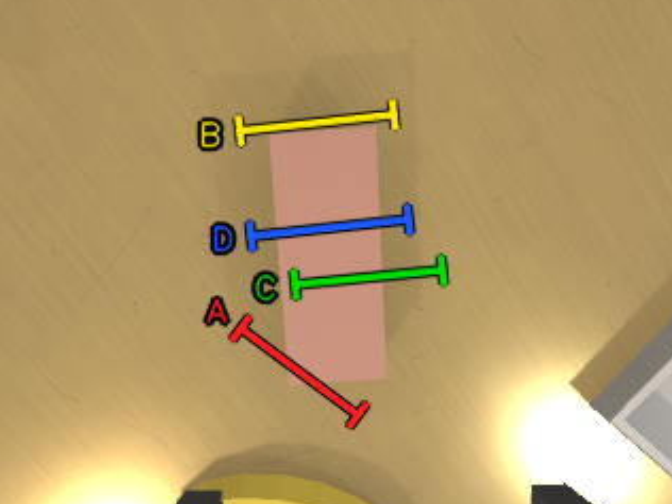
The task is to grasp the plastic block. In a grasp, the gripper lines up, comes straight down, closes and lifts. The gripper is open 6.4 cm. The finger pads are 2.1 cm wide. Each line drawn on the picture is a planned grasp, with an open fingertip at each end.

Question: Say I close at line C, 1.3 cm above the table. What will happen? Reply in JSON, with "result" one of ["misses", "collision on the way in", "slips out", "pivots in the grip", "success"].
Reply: {"result": "collision on the way in"}
